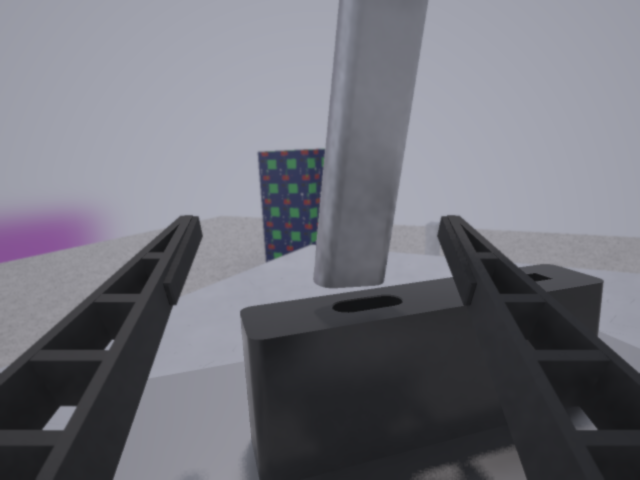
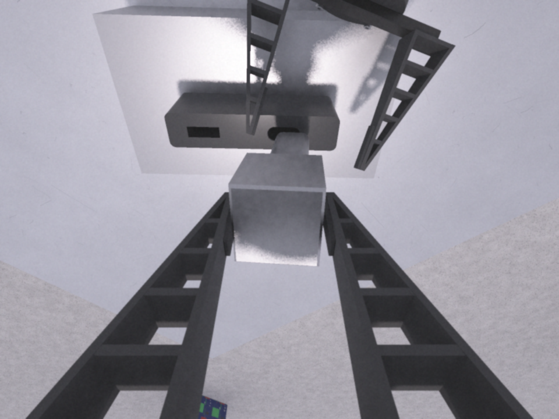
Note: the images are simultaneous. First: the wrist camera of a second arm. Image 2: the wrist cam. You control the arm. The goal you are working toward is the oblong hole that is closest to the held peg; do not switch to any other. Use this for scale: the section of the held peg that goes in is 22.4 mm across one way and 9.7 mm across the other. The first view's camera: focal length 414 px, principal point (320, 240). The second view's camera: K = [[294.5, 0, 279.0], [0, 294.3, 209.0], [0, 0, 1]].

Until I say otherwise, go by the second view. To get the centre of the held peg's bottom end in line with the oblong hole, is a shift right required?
no
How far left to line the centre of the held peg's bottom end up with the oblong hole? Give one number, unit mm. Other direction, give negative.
5.8
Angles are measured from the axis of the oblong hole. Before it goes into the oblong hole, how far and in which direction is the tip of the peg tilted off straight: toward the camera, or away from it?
10° away from the camera
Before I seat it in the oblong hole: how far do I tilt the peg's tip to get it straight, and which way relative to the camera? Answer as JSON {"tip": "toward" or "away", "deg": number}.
{"tip": "toward", "deg": 10}
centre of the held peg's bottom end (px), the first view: (349, 279)
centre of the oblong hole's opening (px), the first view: (367, 303)
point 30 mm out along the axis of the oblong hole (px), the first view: (365, 206)
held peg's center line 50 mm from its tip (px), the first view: (370, 106)
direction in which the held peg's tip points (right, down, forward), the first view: [-0.09, 0.94, 0.34]
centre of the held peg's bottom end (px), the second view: (292, 139)
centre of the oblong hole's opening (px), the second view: (283, 134)
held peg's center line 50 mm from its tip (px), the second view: (287, 164)
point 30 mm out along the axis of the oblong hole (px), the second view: (284, 154)
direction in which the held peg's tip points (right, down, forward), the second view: [0.09, -0.47, 0.88]
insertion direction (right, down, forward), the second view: [0.00, -0.62, 0.78]
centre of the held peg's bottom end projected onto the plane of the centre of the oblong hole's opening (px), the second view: (291, 134)
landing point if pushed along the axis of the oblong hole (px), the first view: (350, 305)
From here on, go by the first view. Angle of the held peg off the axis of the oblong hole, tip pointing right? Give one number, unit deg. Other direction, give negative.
-8
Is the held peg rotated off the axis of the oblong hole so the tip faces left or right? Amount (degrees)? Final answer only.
left, 8°
